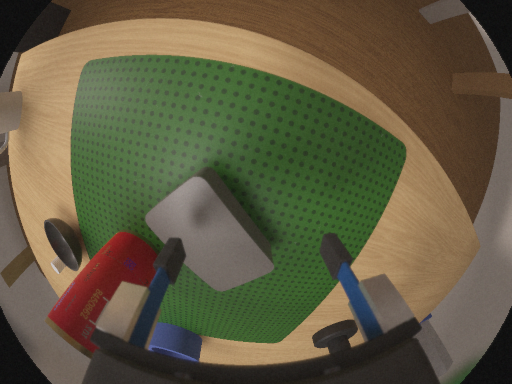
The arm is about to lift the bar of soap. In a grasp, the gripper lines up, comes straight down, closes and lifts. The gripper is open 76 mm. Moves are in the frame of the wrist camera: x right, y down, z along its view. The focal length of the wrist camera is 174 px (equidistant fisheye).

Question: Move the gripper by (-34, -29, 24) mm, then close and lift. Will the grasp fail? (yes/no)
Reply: yes
